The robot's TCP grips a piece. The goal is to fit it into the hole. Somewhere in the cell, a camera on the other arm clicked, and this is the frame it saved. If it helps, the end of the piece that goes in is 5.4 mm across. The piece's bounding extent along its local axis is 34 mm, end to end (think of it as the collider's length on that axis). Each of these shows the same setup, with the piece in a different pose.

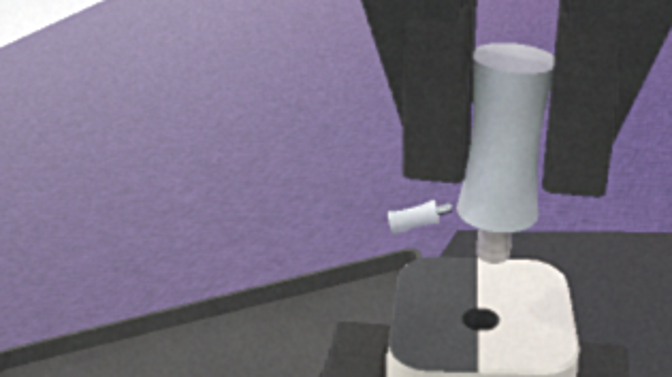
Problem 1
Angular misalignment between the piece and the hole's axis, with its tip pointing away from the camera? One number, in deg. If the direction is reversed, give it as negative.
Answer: 0

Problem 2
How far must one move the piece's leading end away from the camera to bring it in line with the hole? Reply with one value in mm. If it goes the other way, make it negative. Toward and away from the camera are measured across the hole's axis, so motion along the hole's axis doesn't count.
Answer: -4.1

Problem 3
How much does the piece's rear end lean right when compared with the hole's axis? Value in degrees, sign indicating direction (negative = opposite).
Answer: 2

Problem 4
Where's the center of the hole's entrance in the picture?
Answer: x=480, y=319

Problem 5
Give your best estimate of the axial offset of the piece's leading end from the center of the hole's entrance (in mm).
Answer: 9.2 mm

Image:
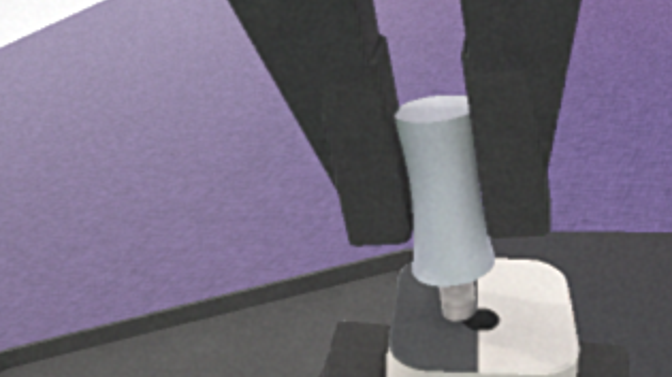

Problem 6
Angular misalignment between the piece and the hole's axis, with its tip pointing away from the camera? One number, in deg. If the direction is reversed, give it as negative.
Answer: -5

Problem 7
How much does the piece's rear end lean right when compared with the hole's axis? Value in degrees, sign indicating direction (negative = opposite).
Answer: -10

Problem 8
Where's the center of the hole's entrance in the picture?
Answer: x=480, y=319

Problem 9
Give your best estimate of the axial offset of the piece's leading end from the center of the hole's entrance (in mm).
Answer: 1.2 mm

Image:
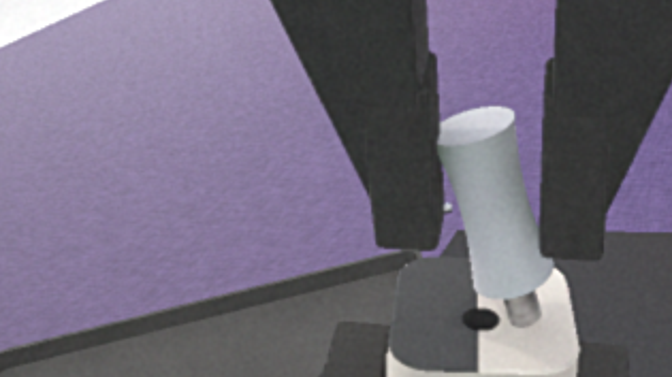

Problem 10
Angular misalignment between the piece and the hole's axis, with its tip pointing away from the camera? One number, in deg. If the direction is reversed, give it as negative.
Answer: 0

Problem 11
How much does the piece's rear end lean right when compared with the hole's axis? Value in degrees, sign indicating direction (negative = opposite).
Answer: -18

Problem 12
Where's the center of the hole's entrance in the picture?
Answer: x=480, y=319

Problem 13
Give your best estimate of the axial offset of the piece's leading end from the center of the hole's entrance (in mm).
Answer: 0.9 mm

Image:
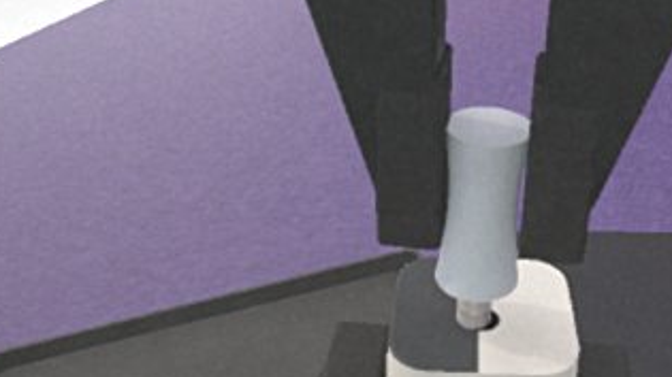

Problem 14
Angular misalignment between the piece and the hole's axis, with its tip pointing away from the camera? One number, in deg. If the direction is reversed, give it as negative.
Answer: 2

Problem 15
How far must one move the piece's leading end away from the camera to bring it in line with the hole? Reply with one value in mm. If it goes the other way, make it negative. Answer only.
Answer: 0.6

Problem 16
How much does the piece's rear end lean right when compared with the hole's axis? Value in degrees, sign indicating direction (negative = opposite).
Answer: 0

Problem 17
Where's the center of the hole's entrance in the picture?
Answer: x=480, y=319

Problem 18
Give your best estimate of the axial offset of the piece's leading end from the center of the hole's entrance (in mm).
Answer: 0.5 mm
